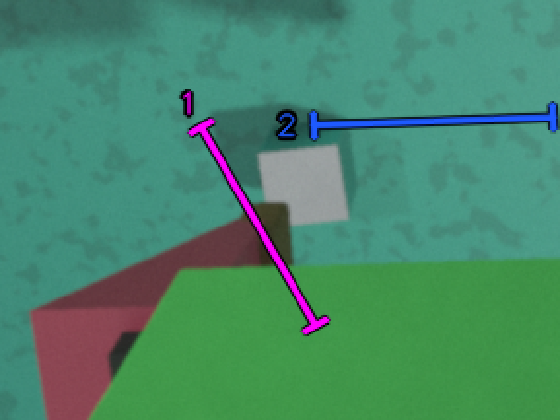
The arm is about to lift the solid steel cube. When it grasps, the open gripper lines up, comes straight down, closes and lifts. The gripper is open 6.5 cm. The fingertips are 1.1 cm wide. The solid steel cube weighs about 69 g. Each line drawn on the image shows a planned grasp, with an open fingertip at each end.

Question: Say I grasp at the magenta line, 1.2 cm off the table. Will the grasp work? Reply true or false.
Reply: false
